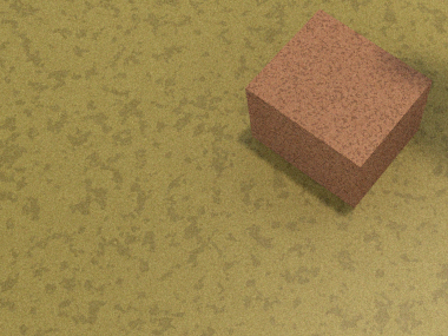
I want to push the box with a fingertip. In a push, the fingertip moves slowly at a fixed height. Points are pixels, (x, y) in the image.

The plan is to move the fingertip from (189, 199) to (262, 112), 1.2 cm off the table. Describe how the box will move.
It slides, and turns clockwise by about 30° (seen from above).
